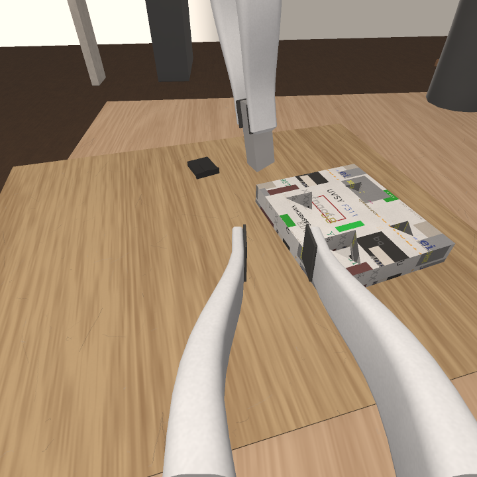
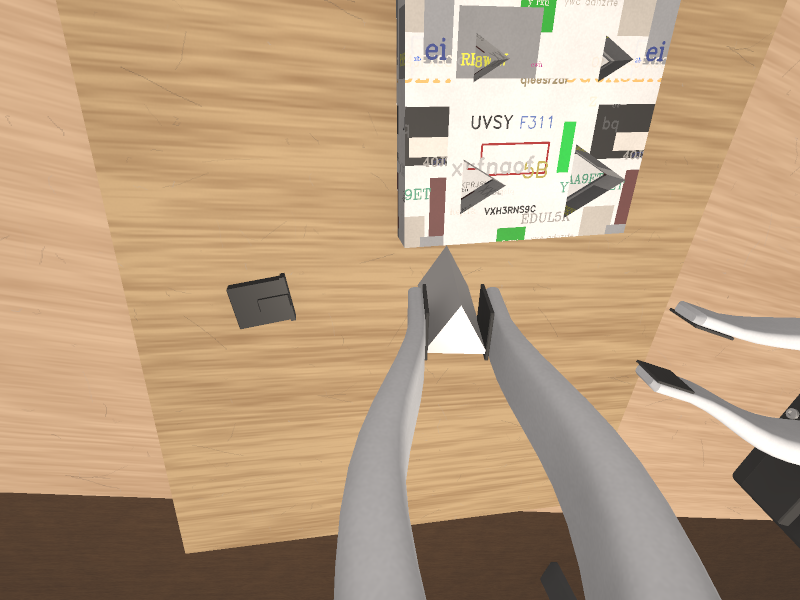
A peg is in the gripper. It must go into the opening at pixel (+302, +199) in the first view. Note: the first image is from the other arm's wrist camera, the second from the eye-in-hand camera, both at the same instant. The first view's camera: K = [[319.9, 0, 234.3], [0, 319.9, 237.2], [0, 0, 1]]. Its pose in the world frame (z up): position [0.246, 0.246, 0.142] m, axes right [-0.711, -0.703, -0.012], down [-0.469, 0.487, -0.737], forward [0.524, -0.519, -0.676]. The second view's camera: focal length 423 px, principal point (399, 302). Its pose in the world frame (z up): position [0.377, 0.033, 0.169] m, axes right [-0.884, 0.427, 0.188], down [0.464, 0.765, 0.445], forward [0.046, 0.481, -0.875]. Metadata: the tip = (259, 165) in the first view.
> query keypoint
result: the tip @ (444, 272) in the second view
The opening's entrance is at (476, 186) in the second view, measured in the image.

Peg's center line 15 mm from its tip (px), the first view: (257, 142)
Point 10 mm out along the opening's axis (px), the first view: (305, 186)
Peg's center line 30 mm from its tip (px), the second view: (453, 319)
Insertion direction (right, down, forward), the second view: [-0.19, -0.45, 0.88]
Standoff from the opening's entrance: 21.1 mm
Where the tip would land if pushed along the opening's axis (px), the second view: (429, 252)
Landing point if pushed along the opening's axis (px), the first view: (258, 192)
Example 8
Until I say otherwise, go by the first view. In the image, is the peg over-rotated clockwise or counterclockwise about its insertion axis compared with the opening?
clockwise
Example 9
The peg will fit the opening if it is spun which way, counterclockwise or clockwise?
counterclockwise
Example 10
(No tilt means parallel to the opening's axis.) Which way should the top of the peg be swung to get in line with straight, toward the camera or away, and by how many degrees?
Toward the camera, 8°
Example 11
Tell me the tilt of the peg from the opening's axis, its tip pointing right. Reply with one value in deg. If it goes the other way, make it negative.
9
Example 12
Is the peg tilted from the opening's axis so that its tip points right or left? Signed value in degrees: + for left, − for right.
-9
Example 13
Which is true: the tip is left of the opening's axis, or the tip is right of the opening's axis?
Left
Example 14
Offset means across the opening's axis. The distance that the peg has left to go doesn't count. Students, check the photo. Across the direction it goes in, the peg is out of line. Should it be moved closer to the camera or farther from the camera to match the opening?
Closer
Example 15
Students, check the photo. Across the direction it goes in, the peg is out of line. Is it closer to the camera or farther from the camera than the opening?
Farther
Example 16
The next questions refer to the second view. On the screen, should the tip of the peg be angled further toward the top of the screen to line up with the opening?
No
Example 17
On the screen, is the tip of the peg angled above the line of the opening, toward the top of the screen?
Yes
